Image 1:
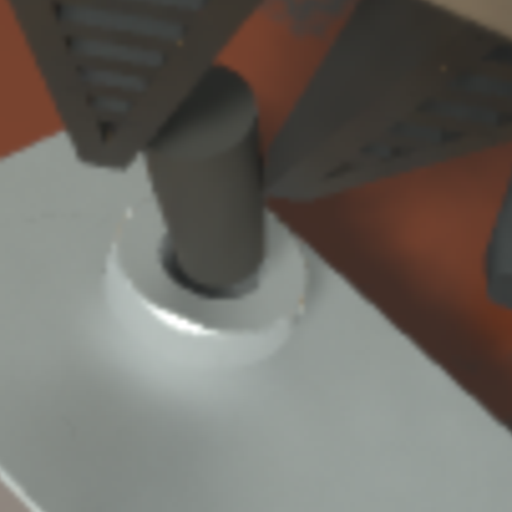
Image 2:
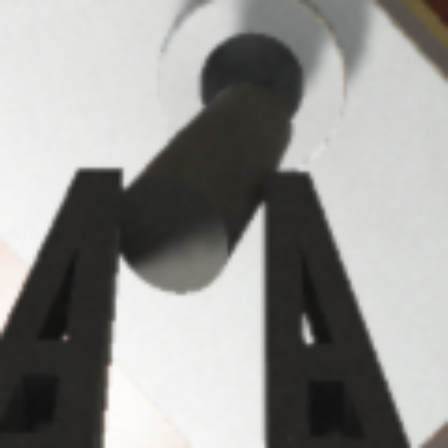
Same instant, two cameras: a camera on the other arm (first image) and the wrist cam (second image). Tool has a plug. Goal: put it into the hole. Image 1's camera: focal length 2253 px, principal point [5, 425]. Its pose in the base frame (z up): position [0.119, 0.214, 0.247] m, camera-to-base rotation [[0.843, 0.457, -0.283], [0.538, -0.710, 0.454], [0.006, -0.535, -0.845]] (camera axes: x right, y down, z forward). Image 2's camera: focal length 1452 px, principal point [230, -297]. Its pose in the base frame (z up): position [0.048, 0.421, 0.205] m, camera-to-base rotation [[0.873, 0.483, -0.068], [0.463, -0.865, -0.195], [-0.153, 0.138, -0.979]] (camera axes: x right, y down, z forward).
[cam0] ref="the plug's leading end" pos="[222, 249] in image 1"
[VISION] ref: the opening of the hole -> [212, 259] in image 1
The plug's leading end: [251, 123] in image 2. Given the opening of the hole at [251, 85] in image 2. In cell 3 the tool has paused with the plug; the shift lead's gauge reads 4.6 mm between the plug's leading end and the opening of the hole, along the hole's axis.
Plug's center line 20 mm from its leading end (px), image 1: [199, 136]
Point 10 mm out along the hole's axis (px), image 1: [234, 194]
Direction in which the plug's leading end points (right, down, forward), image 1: [0.19, 0.50, 0.85]
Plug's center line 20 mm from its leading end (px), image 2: [185, 213]
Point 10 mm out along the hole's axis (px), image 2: [252, 110]
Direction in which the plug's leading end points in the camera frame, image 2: [0.34, -0.18, 0.92]
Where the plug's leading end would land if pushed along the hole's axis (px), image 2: [251, 111]
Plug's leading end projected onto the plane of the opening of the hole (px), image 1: [212, 278]

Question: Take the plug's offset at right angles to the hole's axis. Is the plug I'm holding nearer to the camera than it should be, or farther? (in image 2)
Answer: It's farther than it should be.

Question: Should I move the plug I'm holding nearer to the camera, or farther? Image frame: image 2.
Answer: I should move it nearer.

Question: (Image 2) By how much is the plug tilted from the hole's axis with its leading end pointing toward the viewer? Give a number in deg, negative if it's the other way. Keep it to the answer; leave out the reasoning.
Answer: 10

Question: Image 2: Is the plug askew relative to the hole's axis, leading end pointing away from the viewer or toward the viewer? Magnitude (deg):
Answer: Toward, 10°

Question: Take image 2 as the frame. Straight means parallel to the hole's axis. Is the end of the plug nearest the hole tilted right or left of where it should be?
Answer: right

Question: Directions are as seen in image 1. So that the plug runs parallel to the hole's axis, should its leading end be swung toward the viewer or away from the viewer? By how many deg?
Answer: Toward, 15°

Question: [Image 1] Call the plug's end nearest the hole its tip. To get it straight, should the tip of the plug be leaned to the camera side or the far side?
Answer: Lean it 15° to the camera side.
